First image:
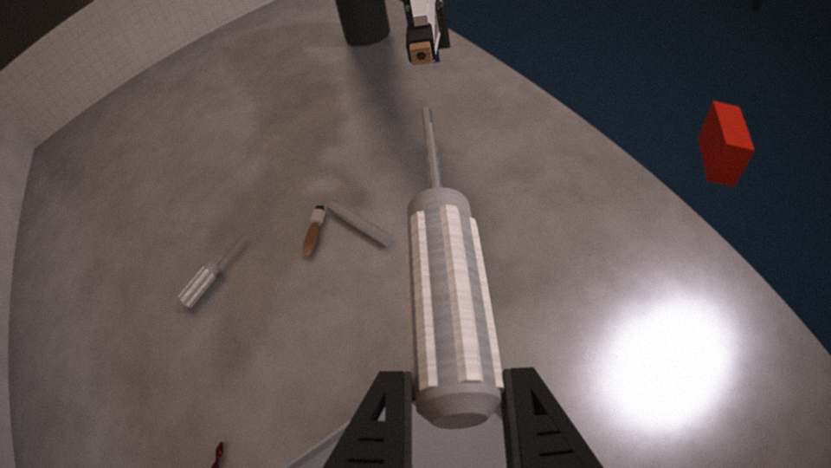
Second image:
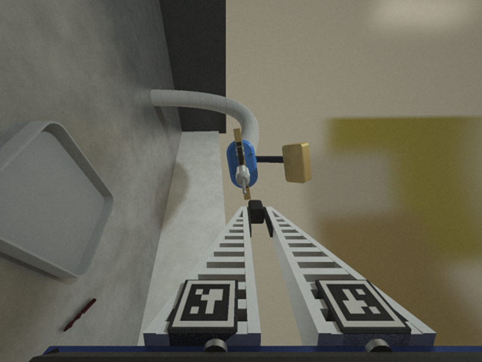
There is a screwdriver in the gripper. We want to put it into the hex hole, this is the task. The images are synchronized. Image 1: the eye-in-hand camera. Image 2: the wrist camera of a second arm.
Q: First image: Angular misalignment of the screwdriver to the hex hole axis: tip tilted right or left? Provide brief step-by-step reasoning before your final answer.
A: Tip at (426, 110)
50 mm back along its center line: (438, 213)
If it were straight, that would be at (431, 212)
The difference has a component of 7.0 px right
At about 3.83 px/mm, that's 7.0 / 3.83 = 1.8 mm
Its back end leans asin(1.8 / 50) = 2° that way, so its tip points left
=> left
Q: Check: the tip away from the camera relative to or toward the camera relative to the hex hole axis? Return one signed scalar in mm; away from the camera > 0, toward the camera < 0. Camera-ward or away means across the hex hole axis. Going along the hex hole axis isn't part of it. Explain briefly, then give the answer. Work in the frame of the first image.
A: The first image: tip at (426, 110), hex hole at (421, 56)
The second image: tip at (244, 193), hex hole at (254, 204)
Let g be the gap along the axis, d the offset away from the first image's camera, and s the offset to the right in the first image
s ≈ 1.0 mm
In the first image it looks 19.1 mm out along the axis: 0.42 g + 0.91 d - 0.01 s = 19.1
In the second image it looks -7.2 mm across the axis (right is positive): -0.99 d + 0.1 s = -7.2
Solving: g = 29.5 mm, d = 7.4 mm
=> 7.4
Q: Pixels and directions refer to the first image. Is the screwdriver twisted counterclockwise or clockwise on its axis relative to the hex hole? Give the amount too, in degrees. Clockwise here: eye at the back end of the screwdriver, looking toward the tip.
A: Can't tell exactly from this view: somewhere between 9 degrees clockwise and 19 degrees counterclockwise. A closer look or another angle would help.
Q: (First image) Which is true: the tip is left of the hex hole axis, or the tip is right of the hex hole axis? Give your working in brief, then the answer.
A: Tip at (426, 110), hex hole at (421, 56)
Gap along the axis ≈ 29.7 mm
Pushed straight in, it lands at (424, 72)
Its miss has a component of 2.5 px right
Scale that way ≈ 2.52 px/mm
Offset = 2.5 / 2.52 = 1.0 mm
=> right
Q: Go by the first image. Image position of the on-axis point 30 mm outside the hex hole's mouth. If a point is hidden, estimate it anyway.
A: (422, 93)
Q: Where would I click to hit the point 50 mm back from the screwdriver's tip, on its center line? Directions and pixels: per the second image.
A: (243, 179)
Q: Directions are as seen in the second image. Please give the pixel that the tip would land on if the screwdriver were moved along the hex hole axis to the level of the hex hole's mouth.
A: (245, 203)
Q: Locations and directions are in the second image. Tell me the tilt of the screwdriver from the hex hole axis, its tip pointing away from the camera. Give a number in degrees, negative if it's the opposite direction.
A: 2
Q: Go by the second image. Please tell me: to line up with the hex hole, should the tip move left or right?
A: right
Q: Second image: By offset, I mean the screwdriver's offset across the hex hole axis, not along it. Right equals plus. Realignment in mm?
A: 7.3 mm
